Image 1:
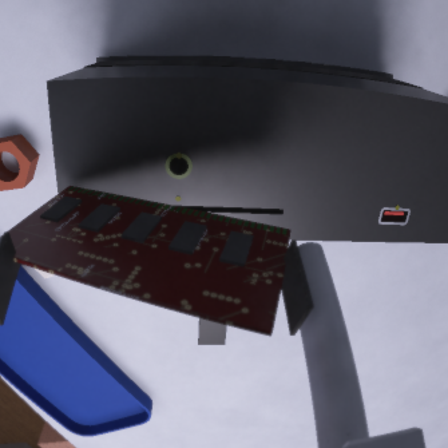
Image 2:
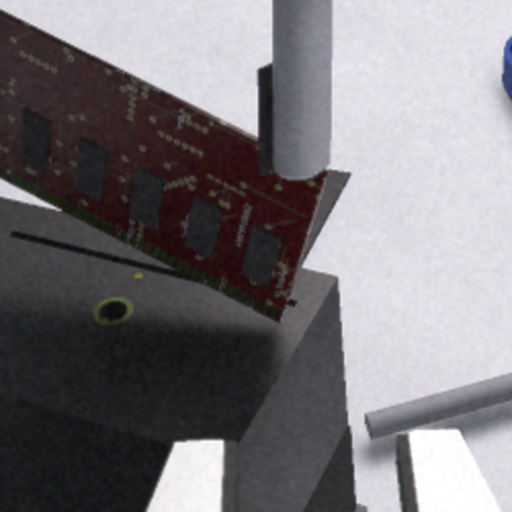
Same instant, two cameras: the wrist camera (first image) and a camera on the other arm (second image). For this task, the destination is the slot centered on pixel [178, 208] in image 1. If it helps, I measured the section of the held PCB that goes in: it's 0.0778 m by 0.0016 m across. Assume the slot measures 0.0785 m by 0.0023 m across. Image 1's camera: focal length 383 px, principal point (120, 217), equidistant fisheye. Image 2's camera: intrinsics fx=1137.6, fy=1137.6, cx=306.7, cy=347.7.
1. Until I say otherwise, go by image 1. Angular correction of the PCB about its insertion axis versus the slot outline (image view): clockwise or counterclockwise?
counterclockwise

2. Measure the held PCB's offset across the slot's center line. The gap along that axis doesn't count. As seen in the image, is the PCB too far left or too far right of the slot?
Too far left

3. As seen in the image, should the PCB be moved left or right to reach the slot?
Right

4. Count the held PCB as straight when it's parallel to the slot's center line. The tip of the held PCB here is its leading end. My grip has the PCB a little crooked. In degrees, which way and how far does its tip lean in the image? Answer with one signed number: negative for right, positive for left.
-17°

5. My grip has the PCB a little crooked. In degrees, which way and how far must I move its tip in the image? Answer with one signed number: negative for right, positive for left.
17°

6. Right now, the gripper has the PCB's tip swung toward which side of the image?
Right

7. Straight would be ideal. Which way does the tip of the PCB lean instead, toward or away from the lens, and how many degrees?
Toward the lens, 3°

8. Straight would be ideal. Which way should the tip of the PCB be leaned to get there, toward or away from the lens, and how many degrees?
Away from the lens, 3°

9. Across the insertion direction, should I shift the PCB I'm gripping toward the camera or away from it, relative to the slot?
I should shift it away from the camera.

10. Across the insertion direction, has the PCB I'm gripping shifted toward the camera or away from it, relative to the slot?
It has shifted toward the camera.

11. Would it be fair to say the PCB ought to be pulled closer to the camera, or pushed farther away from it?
pushed
